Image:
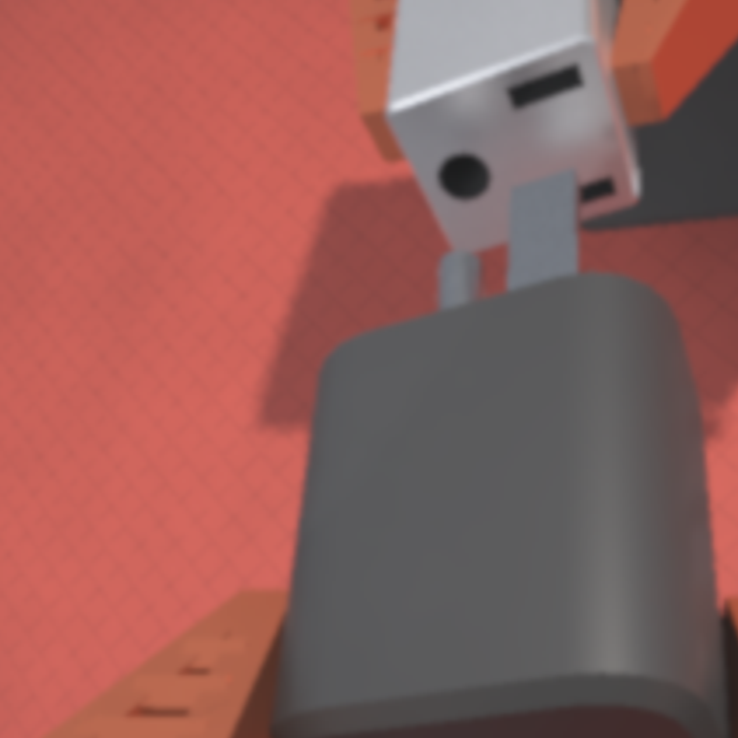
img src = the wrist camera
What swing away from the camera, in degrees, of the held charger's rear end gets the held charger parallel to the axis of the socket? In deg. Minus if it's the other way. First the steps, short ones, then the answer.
If it were straight, the held charger would be seen about 41° from end-on
It's seen about 41° from end-on
Its rear end leans 41 - 41 = 0°
=> 0
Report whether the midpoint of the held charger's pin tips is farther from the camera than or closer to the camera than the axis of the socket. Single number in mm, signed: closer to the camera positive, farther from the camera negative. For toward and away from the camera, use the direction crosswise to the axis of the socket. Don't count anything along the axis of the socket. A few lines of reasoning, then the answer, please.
Tip at (515, 250), socket at (516, 159)
Gap along the axis ≈ 10.7 mm
Pushed straight in, it lands at (516, 177)
Its miss has a component of 17.2 px farther from the camera
Scale that way ≈ 8.58 px/mm
Offset = 17.2 / 8.58 = 2.0 mm
=> -2.0
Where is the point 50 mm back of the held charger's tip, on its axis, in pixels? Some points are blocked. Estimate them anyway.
(506, 705)
